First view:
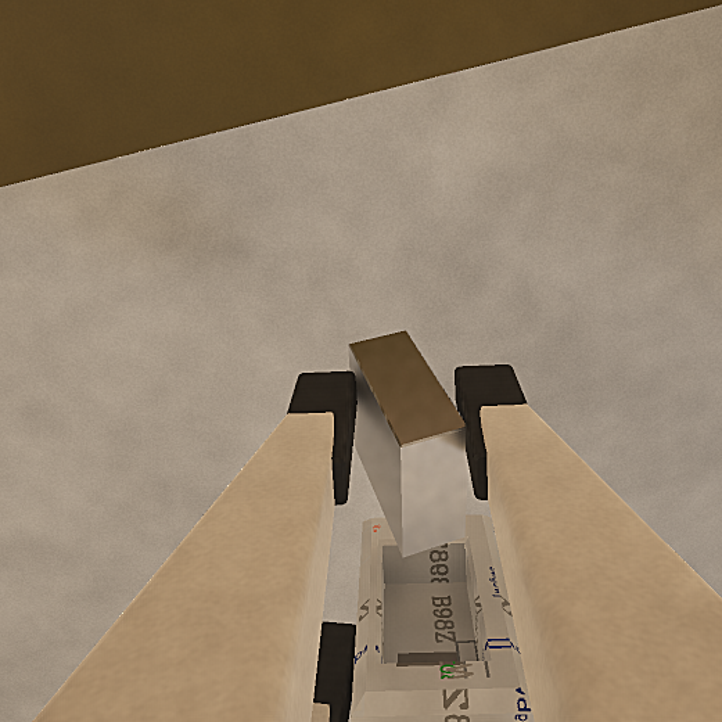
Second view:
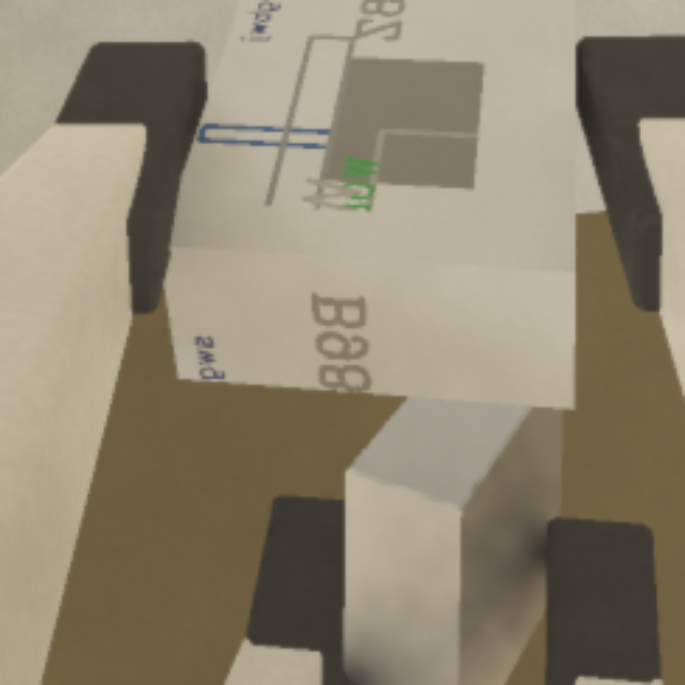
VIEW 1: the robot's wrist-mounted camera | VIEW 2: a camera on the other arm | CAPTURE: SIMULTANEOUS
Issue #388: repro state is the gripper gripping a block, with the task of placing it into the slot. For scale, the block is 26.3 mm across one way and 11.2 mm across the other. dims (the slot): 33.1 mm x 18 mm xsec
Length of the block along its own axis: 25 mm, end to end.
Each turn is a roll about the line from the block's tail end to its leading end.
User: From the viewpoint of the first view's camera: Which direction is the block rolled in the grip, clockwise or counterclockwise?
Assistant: Counterclockwise
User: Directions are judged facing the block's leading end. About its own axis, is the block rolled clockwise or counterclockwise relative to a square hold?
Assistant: Clockwise
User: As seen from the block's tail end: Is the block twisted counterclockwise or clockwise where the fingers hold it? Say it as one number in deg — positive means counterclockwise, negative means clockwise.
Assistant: +19
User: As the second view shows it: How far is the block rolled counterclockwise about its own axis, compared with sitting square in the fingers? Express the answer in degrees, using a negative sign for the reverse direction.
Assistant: -19
